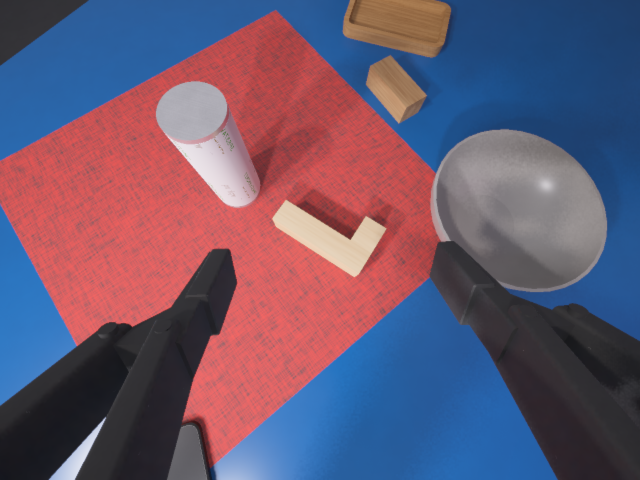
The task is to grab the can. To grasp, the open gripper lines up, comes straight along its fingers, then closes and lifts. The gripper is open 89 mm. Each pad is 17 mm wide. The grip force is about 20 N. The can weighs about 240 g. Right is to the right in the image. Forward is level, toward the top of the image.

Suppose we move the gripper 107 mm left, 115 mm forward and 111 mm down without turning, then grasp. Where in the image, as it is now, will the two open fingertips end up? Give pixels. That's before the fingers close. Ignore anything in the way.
[165, 163] and [259, 161]

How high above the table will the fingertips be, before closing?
78 mm

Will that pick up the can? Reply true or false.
true

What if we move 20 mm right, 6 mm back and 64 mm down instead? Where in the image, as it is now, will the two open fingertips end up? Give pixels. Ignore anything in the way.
[290, 289] and [421, 284]

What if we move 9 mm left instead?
[213, 266] and [412, 259]
